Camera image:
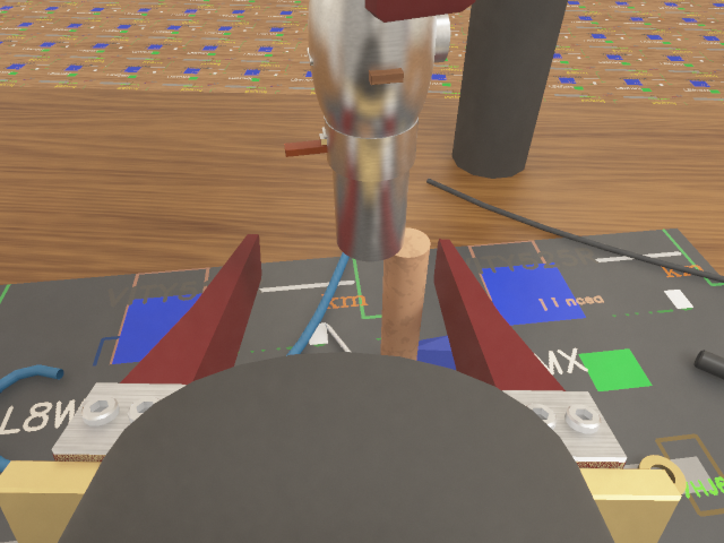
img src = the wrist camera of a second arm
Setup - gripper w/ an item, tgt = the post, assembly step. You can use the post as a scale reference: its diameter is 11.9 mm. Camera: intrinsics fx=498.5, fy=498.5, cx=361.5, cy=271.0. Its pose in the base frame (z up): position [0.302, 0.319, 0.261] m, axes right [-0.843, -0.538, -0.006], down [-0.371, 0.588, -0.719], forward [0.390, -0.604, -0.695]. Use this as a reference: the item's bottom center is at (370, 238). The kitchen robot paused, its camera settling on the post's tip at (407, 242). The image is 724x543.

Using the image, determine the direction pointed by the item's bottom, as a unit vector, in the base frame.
[0.01, -0.02, -1.00]

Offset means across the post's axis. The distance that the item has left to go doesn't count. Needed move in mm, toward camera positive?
-6 mm

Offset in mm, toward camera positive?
6 mm

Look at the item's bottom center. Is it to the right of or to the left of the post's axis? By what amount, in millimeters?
left, 9 mm

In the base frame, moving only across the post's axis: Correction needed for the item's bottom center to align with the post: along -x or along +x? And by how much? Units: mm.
-x, 5 mm

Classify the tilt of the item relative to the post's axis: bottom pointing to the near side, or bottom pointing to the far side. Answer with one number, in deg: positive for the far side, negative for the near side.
1.6

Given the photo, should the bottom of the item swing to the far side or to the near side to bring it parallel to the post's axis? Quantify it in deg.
near side, 1.6 degrees

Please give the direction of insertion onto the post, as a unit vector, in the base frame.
[0.00, 0.00, -1.00]

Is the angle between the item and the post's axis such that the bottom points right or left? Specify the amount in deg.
left, 0.1 degrees

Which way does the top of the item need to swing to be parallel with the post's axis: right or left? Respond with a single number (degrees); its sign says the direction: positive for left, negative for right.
0.1
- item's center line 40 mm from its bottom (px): (371, 79)
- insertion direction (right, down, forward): [0.01, 0.72, 0.70]
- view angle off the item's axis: 48.1 degrees
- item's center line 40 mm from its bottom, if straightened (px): (371, 76)
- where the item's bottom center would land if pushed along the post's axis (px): (370, 256)
